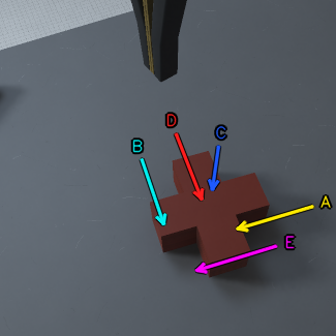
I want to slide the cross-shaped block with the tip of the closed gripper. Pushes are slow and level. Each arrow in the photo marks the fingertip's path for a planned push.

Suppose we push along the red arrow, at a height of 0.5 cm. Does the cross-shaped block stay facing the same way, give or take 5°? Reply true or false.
true

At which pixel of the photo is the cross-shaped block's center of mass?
(208, 212)

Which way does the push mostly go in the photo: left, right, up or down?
down
